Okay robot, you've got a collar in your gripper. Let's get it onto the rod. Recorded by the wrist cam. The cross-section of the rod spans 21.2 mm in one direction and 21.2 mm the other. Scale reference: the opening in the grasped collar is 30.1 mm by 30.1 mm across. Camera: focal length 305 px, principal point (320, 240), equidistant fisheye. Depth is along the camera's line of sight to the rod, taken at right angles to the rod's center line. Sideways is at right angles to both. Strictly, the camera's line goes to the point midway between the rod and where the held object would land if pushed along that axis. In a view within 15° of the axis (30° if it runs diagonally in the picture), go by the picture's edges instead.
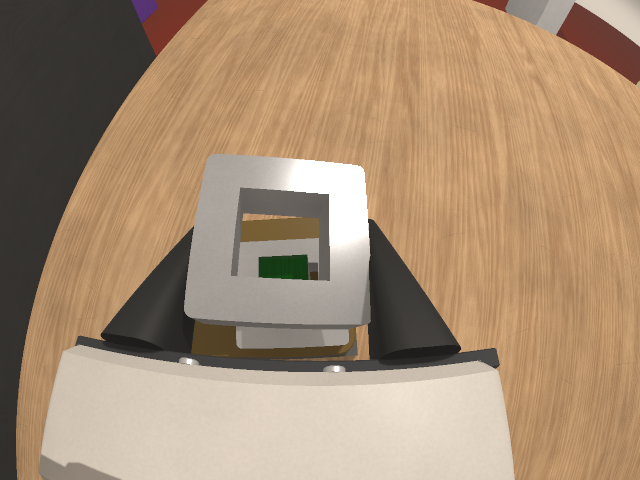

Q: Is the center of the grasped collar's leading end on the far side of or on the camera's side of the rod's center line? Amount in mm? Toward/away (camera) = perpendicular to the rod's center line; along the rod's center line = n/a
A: 6 mm to the far side

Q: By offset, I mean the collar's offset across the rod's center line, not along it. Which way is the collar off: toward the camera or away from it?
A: Away from the camera, 6 mm.

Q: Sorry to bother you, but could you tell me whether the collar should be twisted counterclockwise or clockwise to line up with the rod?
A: Counterclockwise

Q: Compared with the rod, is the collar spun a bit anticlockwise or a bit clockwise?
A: clockwise

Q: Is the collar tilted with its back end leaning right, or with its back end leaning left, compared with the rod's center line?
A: Right

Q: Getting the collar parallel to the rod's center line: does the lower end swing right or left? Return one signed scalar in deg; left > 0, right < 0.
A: -10
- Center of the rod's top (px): (282, 278)
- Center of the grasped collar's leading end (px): (279, 252)
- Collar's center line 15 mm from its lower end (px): (281, 237)
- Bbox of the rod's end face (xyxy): [262, 257, 304, 300]
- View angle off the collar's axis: 19°
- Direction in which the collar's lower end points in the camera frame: [-0.18, 0.35, 0.92]
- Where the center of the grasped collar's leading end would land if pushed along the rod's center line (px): (283, 261)
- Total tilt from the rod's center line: 10°
